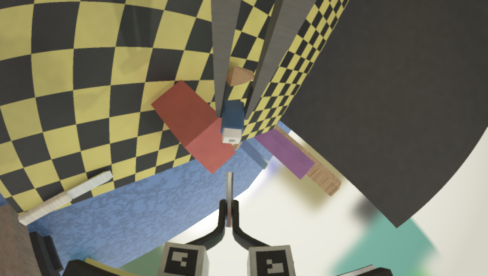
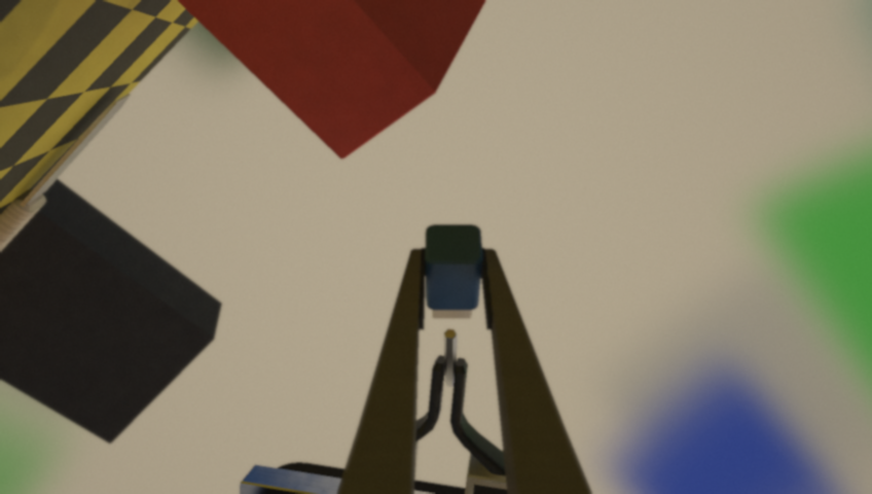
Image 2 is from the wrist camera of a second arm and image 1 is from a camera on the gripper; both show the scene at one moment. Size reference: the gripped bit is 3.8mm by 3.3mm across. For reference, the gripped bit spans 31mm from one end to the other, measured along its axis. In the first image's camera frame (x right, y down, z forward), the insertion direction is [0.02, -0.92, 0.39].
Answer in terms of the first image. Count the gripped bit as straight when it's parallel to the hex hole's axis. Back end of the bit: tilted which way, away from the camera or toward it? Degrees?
Away from the camera, 3°
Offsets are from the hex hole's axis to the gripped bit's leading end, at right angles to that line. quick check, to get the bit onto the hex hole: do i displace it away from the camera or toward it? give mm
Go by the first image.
toward the camera, 2.8 mm
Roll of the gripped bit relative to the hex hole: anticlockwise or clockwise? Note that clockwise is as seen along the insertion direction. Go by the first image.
anticlockwise
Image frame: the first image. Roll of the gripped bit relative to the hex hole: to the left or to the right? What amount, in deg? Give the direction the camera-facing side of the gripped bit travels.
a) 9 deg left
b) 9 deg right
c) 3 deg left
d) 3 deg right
a
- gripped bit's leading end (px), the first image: x=229, y=172
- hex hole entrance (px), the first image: x=231, y=140
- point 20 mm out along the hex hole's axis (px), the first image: x=230, y=175
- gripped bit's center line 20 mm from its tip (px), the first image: x=229, y=207
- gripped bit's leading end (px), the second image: x=450, y=333
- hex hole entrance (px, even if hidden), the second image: x=451, y=304
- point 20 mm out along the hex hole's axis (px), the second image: x=450, y=346
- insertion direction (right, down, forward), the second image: [0.00, -0.67, -0.75]
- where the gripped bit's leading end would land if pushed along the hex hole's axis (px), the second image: x=451, y=295
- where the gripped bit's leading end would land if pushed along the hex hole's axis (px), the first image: x=230, y=142
